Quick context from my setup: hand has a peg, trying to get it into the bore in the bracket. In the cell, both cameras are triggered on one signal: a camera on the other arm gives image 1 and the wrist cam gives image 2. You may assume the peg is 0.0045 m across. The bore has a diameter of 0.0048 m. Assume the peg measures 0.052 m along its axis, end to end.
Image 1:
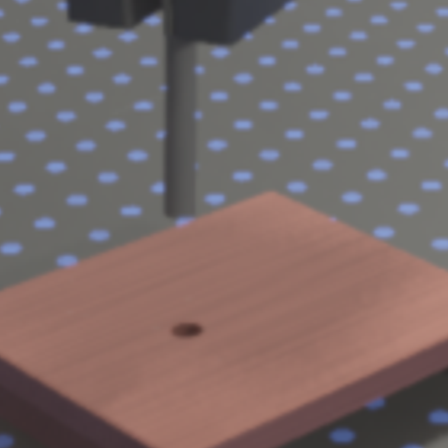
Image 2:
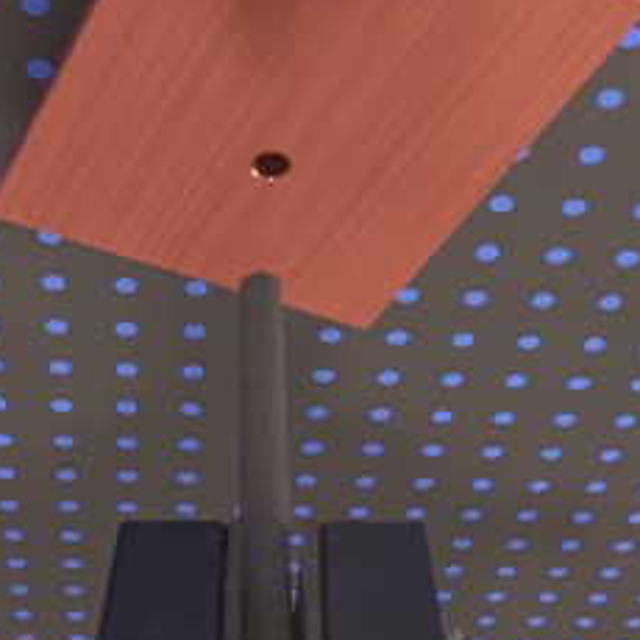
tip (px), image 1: x=179, y=213
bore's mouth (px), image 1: x=186, y=329
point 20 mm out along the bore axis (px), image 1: x=182, y=204
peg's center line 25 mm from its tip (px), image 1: x=180, y=46
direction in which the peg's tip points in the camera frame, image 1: [-0.06, 0.89, 0.46]
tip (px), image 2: x=260, y=285
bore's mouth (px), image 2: x=271, y=165
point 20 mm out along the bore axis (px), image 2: x=269, y=306
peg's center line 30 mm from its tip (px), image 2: x=265, y=583
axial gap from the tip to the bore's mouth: 18.0 mm
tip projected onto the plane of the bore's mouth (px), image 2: x=263, y=160
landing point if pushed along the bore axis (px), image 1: x=183, y=325
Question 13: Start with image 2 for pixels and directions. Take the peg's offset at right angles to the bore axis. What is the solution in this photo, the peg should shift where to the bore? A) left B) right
B
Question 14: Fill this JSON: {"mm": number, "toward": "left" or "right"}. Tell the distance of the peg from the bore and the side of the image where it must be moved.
{"mm": 1.0, "toward": "right"}
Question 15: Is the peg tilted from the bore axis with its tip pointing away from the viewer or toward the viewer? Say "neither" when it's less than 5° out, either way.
neither
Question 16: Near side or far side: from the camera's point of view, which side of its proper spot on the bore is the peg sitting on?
Near side
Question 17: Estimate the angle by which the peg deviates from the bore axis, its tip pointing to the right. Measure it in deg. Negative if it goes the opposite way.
-2
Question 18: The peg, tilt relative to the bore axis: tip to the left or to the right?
left
